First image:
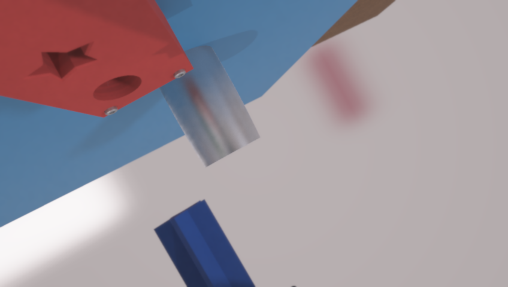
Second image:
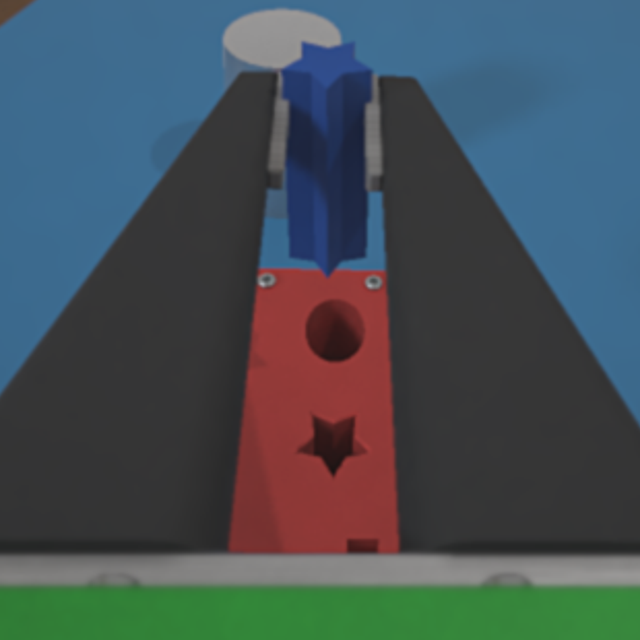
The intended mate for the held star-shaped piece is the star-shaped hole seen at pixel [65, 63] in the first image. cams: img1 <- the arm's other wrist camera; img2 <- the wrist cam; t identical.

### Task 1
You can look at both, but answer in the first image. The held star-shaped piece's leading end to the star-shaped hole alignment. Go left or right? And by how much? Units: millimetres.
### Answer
Left, 7.3 mm

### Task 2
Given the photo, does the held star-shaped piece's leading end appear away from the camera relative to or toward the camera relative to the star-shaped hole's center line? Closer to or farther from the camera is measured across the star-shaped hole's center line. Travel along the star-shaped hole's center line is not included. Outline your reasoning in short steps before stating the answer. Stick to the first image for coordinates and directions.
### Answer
The first image: leading end at [181, 212], star-shaped hole at [65, 63]
The second image: leading end at [328, 248], star-shaped hole at [333, 440]
Let g be the gap along the axis, d the offset away from the first image's camera, and s the offset to the right in the first image
s ≈ 7.3 mm
In the first image it looks 46.9 mm out along the axis: 0.91 g + 0.41 d - 0.02 s = 46.9
In the second image it looks 38.1 mm out along the axis: 0.55 g + 0.81 d + 0.22 s = 38.1
Solving: g = 45.2 mm, d = 14.3 mm
Final answer: Away

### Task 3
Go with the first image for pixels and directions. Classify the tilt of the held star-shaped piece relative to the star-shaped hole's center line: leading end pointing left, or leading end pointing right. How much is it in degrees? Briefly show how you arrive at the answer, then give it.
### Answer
Leading end at [181, 212]
20 mm back along its center line: [216, 273]
If it were straight, that would be at [215, 274]
The difference has a component of 1.5 px right
At about 3.69 px/mm, that's 1.5 / 3.69 = 0.4 mm
Its back end leans asin(0.4 / 20) = 1° that way, so its leading end points left
Final answer: Left, 1 deg

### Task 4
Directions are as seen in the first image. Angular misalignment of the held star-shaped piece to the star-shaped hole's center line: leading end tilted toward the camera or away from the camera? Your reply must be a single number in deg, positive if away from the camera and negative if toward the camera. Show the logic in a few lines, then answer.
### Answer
Leading end at [181, 212]
20 mm back along its center line: [216, 273]
If it were straight, that would be at [215, 274]
The difference has a component of 0.6 px toward the camera
At about 0.96 px/mm, that's 0.6 / 0.96 = 0.6 mm
Its back end leans asin(0.6 / 20) = 2° that way, so its leading end points away from the camera
Final answer: 2
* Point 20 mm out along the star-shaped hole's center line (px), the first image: [106, 138]
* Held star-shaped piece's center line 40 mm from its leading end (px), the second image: [327, 95]
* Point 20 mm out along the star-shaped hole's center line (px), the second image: [336, 386]
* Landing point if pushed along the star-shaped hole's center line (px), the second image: [323, 381]
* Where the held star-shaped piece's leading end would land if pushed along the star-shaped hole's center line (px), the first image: [104, 73]
